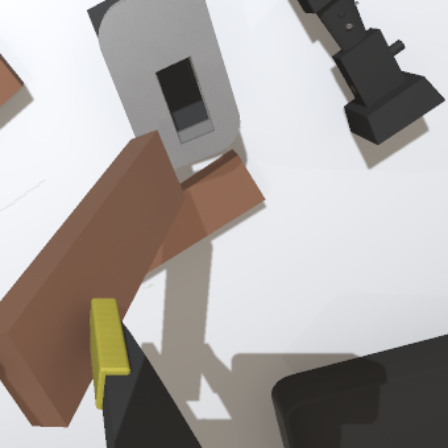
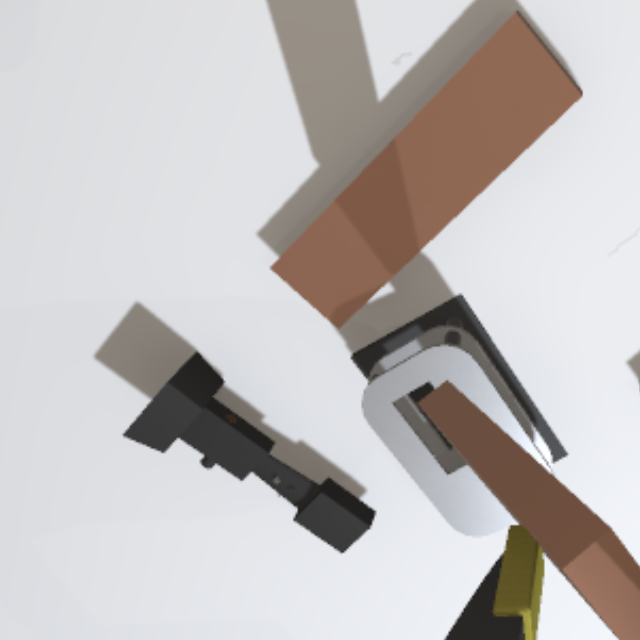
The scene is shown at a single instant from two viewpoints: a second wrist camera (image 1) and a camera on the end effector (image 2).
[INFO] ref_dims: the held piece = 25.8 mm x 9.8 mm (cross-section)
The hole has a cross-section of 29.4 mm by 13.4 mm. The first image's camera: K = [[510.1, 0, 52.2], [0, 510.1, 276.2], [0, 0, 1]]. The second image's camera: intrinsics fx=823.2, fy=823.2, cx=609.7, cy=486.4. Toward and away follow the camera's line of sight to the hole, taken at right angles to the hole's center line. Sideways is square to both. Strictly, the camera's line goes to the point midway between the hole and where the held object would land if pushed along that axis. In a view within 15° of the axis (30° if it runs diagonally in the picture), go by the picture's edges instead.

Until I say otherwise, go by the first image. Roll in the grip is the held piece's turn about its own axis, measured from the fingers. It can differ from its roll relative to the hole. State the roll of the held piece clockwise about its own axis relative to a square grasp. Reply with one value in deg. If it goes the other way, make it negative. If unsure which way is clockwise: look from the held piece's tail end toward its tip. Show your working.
Across its tip, its midline runs from (143,134) to (172,201)
Square in the fingers, that would run from (164,133) to (152,201)
So it's rolled about 32° counterclockwise
So: -32

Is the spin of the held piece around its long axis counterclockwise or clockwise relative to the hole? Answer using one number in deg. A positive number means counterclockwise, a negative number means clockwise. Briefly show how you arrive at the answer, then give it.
Across its tip, its midline runs from (143,134) to (172,201)
Matched to the hole, that would run from (145,134) to (171,201)
So it's rolled about 2° counterclockwise
So: +2

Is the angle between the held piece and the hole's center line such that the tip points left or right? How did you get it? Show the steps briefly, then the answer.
Tip at (158,168)
50 mm back along its center line: (107,247)
If it were straight, that would be at (168,235)
The difference has a component of 63.2 px left
At about 3.8 px/mm, that's 63.2 / 3.8 = 16.6 mm
Its tail end leans asin(16.6 / 50) = 19° that way, so its tip points right
So: Right

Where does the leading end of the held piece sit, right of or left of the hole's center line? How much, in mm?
Left, 14.7 mm

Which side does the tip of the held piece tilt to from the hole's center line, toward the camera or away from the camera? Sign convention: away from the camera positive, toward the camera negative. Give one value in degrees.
0

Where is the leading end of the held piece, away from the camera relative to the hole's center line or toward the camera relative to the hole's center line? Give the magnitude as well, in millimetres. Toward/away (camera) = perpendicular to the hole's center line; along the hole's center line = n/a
Away, 10.5 mm

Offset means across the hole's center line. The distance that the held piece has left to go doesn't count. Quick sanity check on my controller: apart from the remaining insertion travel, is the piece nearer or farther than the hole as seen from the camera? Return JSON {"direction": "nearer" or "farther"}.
{"direction": "farther"}
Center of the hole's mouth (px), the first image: (185,102)
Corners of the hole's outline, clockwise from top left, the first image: (154,72), (190,56), (215,130), (181,144)
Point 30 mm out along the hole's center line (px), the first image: (194,123)
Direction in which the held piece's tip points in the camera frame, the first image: [0.42, -0.58, 0.70]
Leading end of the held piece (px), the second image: (461,428)
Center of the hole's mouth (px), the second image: (438,429)
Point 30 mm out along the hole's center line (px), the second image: (432,478)
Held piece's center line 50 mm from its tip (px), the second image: (523,492)
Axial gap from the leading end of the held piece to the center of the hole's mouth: 31.6 mm
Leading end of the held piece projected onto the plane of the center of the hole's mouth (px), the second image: (465,381)
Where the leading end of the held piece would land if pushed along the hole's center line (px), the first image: (154,140)
